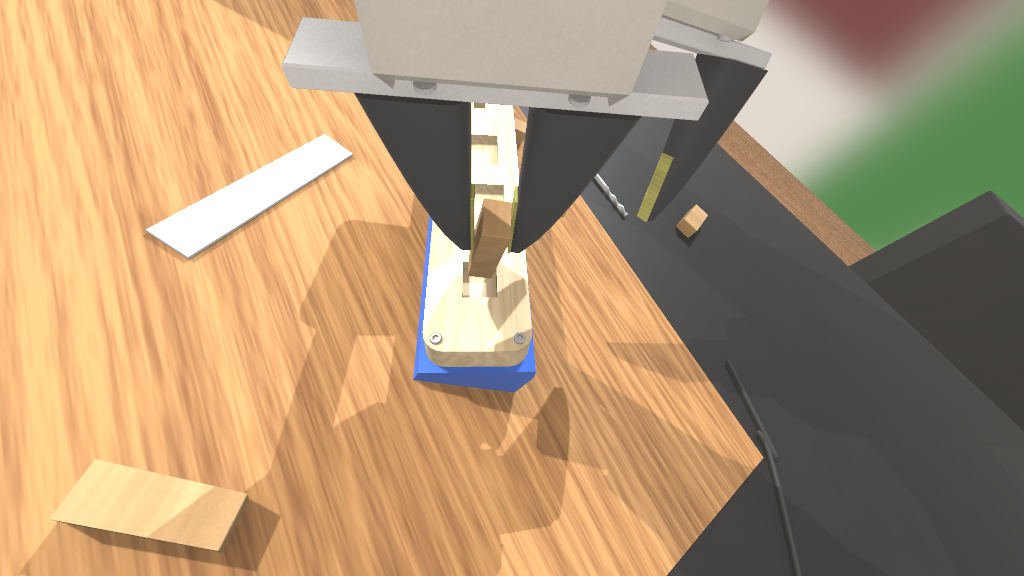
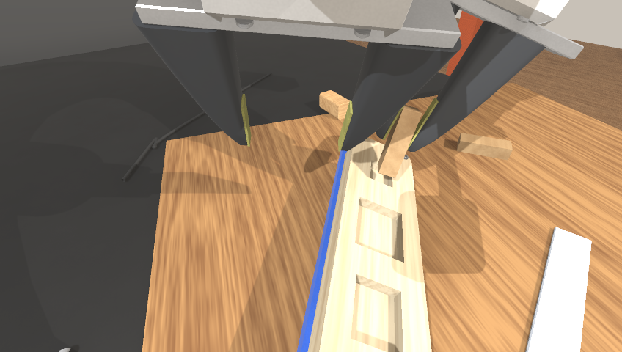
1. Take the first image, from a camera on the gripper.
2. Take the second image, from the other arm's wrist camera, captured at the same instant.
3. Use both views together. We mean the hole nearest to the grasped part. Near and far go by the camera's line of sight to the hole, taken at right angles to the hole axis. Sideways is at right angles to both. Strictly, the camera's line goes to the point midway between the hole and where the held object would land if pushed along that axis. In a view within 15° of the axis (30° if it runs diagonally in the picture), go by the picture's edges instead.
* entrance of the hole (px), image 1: (479, 279)
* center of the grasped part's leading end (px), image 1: (480, 262)
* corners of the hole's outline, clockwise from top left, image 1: (463, 261), (496, 262), (497, 297), (462, 297)
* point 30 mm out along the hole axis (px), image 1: (480, 234)
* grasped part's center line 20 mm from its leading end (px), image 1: (487, 242)
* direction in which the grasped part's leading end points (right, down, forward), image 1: [-0.22, 0.33, 0.92]
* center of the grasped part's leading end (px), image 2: (386, 171)
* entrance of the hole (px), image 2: (381, 173)
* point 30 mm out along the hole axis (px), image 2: (406, 136)
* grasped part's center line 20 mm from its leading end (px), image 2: (397, 141)
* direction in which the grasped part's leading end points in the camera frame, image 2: [-0.25, 0.88, 0.42]
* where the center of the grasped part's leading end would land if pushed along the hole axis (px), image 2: (381, 178)
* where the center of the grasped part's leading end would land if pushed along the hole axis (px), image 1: (480, 270)

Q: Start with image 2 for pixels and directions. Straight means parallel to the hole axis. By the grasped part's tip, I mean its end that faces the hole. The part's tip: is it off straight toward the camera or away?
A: Toward, by 12°.

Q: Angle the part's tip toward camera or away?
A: away

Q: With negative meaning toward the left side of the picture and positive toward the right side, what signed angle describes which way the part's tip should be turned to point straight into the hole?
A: -12°

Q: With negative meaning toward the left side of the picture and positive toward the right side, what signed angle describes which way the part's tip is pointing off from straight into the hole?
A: +12°

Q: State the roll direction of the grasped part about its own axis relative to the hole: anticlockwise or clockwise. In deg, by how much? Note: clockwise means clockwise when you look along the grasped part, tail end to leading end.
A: 3° clockwise

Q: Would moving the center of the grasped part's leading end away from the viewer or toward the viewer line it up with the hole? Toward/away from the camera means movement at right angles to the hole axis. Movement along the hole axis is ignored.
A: away

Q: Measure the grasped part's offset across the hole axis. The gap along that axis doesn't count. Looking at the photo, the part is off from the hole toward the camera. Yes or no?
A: Yes

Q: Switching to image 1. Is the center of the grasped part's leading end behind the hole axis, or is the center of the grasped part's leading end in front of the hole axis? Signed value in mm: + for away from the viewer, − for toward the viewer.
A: +5

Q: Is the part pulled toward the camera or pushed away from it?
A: pushed
